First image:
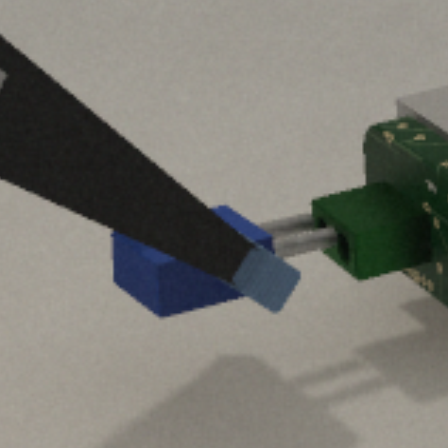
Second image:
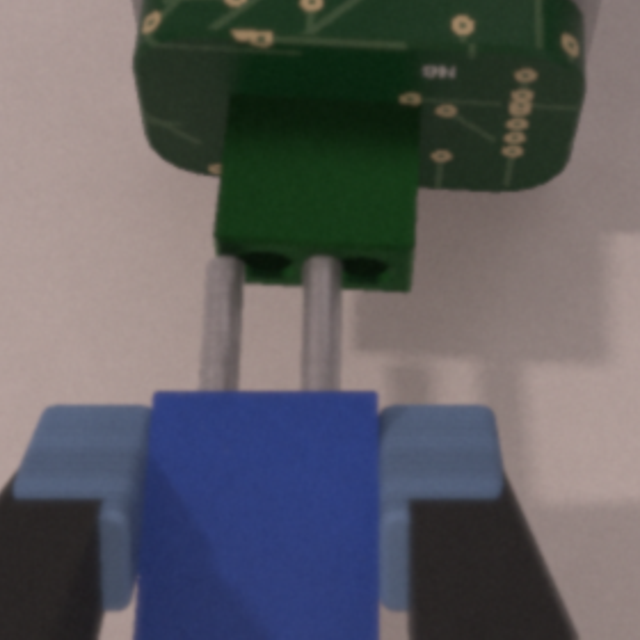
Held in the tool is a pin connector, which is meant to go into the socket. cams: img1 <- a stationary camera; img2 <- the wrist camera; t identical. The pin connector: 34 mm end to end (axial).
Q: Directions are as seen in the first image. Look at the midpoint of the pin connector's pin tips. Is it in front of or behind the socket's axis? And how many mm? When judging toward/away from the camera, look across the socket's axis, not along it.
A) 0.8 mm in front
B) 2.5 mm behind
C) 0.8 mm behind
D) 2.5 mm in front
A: B
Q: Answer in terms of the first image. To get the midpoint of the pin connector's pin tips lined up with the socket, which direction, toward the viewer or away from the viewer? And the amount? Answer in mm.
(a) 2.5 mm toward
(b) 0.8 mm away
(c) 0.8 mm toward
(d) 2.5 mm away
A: a
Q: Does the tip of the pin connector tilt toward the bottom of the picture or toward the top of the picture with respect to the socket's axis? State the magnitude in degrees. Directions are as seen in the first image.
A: down, 0.8°
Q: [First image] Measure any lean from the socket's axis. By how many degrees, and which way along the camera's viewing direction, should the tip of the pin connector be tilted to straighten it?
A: 3.8° toward the camera
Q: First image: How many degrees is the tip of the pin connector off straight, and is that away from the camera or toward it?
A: 3.8°, away from the camera
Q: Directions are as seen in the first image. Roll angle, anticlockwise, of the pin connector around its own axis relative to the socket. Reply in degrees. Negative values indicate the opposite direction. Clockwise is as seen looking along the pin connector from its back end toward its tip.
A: 1.0
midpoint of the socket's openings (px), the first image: (333, 240)
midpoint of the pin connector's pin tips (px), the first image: (321, 228)
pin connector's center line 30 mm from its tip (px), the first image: (156, 269)
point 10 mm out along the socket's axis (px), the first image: (277, 255)
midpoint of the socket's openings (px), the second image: (314, 268)
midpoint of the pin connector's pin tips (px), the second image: (274, 265)
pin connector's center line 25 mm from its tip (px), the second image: (262, 568)
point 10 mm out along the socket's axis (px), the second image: (305, 382)
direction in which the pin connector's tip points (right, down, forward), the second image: [0.00, -0.80, 0.60]
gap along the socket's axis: 0.5 mm
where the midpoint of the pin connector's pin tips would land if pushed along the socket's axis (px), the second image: (274, 260)
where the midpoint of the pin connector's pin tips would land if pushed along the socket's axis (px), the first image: (324, 228)
